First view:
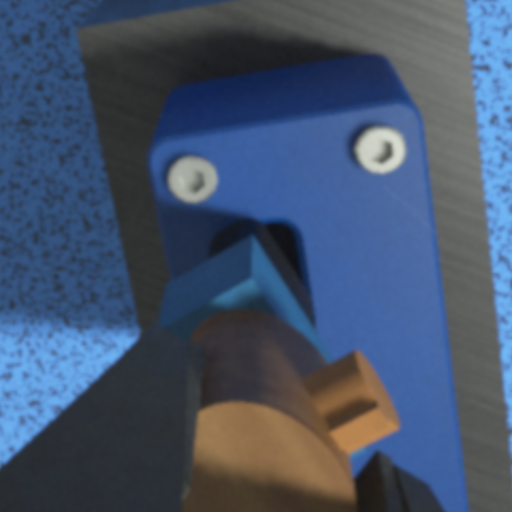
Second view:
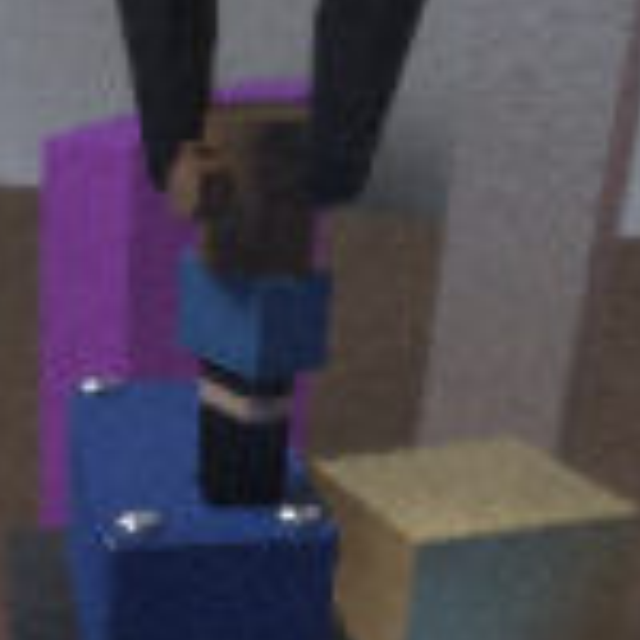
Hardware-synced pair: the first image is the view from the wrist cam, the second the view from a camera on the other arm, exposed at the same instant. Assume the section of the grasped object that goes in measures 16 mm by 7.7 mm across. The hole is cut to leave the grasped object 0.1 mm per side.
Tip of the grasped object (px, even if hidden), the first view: [261, 274]
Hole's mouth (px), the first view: [271, 284]
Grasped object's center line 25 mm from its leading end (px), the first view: [262, 360]
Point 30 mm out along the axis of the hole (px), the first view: [275, 395]
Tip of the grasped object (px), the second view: [239, 490]
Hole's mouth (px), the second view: [230, 488]
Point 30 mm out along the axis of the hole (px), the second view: [243, 279]
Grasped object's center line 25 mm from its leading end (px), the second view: [250, 317]
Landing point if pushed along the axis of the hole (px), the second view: [239, 491]
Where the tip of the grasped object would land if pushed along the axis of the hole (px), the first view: [261, 273]
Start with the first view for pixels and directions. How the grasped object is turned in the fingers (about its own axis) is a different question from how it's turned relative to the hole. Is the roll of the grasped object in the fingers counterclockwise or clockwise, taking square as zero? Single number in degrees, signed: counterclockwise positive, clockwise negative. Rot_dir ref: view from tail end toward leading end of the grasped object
-26
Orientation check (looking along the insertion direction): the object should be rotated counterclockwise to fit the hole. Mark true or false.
False
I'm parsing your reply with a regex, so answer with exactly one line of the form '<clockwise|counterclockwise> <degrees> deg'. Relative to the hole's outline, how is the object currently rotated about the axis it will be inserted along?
counterclockwise 22 deg
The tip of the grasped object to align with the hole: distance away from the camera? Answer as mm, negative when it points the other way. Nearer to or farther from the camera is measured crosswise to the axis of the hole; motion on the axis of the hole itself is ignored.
1.5
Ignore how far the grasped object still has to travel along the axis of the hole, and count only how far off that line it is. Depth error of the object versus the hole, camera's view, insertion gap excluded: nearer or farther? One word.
nearer
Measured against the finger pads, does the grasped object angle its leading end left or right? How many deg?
0°
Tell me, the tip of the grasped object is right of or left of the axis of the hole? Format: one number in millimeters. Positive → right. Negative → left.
-1.3
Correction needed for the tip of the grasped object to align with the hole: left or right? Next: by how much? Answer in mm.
1.3 mm right
